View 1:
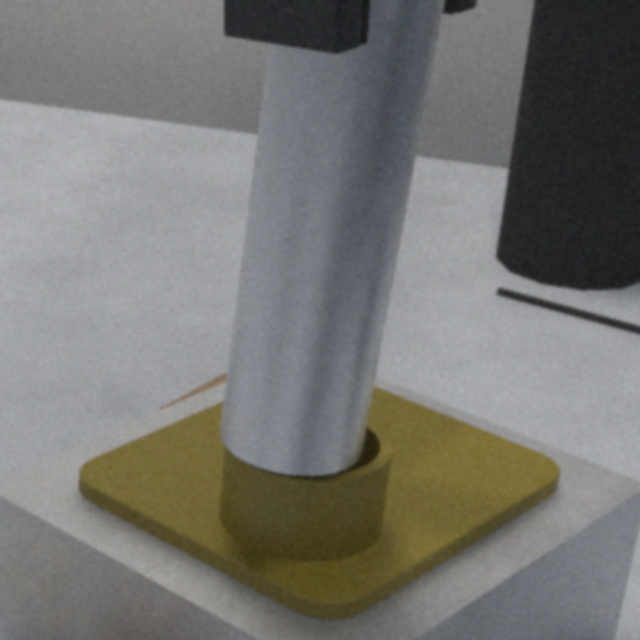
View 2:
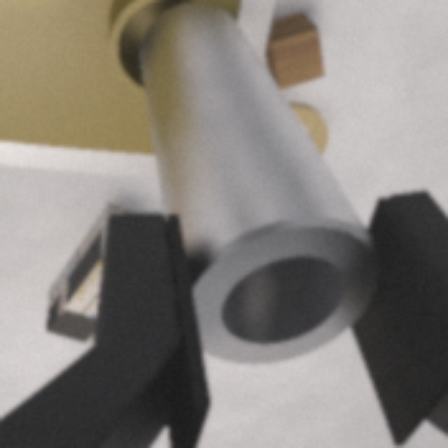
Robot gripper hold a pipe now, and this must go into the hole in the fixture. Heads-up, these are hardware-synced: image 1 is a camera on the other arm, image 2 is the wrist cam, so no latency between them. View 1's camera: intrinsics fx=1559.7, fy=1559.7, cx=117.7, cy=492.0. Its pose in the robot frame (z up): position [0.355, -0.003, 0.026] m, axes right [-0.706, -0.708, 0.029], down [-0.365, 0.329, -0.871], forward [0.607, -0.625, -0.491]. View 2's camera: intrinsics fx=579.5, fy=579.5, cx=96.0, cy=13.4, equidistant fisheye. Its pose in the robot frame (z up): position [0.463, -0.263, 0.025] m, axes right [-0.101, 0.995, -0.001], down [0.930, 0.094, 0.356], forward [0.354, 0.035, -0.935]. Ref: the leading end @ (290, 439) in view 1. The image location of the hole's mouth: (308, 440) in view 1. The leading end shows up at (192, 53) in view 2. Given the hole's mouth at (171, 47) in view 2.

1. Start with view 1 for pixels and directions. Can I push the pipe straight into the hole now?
Not yet. Swing the pipe's back end 3.1° left, pivoting on its leading end. Shift the pipe 3.6 mm right and 4.6 mm away from the camera. Then push it straight in.
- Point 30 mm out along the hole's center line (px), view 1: (321, 305)
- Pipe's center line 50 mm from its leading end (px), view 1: (327, 205)
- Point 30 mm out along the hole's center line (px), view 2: (186, 100)
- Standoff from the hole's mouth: 2.3 mm
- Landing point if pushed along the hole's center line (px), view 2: (191, 49)
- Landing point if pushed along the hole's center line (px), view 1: (289, 448)
